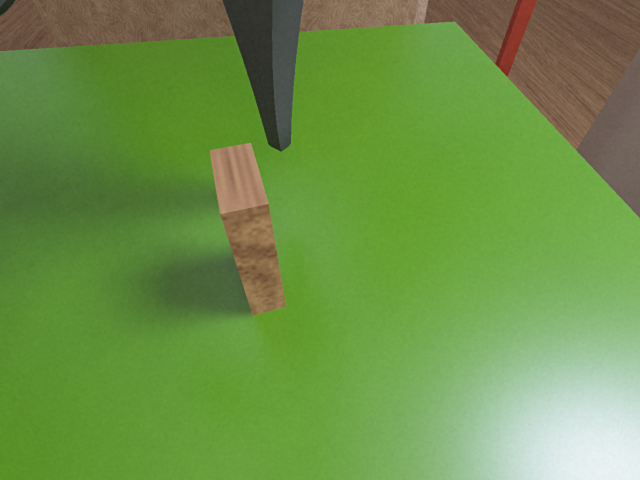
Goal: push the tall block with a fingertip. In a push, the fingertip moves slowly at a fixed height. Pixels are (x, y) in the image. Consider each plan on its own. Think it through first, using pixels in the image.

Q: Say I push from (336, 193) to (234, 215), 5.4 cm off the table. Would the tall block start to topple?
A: Center of mass: (251, 236)
The push is 5.4 cm up, and the edge of the base is 0.9 cm past the center of mass.
Tipping takes table friction over about 0.2, and most tables have more.
Answer: Yes.

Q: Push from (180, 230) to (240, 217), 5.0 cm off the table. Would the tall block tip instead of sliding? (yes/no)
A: Center of mass: (251, 236)
The push is 5.0 cm up, and the edge of the base is 0.9 cm past the center of mass.
Tipping takes table friction over about 0.2, and most tables have more.
Answer: yes
